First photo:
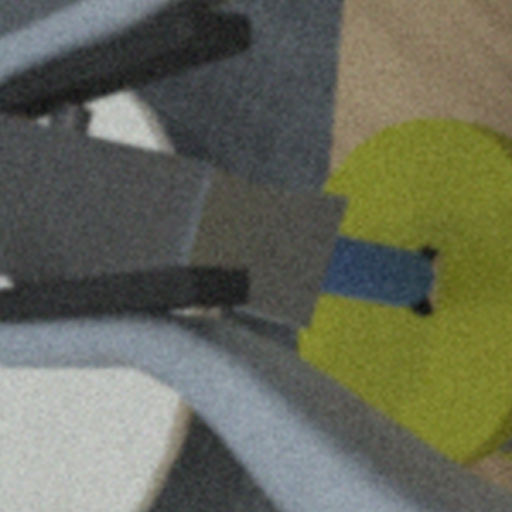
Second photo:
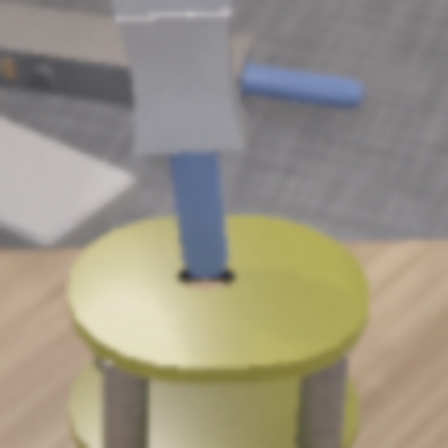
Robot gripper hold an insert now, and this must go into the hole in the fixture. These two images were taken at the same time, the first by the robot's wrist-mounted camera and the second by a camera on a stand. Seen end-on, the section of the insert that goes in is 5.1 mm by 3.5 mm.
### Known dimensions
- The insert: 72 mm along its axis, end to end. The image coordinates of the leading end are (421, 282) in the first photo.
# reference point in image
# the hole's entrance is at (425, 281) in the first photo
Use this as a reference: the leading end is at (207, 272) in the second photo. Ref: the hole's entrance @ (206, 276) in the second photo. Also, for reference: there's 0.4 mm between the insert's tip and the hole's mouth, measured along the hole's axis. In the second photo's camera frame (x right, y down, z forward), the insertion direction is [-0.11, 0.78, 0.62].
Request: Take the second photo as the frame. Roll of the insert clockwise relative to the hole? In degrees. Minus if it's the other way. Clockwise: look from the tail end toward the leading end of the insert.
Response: 8
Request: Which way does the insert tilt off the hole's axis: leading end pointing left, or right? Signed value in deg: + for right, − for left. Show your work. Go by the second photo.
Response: Leading end at (207, 272)
30 mm back along its center line: (175, 5)
If it were straight, that would be at (216, 27)
The difference has a component of 42.1 px left
At about 10.3 px/mm, that's 42.1 / 10.3 = 4.1 mm
Its tail end leans asin(4.1 / 30) = 8° that way, so its leading end points right
So: 8
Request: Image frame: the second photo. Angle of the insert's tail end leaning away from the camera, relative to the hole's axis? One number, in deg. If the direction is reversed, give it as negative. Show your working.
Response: If it were straight, the insert would be seen about 53° from end-on
It's seen about 62° from end-on
Its tail end leans 62 - 53 = 9° farther from the camera, so its leading end points closer to the camera
So: 9
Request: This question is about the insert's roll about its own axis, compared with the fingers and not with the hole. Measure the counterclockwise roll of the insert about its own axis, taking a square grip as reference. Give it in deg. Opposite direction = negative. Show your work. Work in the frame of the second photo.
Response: Across its leading end, its midline runs from (191, 273) to (222, 271)
Square in the fingers, that would run from (191, 275) to (222, 269)
So it's rolled about 15° clockwise
So: -15
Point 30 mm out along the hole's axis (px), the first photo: (119, 270)
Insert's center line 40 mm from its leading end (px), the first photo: (63, 209)
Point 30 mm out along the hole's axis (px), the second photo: (215, 31)
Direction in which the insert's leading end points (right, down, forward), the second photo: [0.04, 0.86, 0.50]
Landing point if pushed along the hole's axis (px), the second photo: (206, 275)
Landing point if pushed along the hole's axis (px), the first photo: (425, 282)
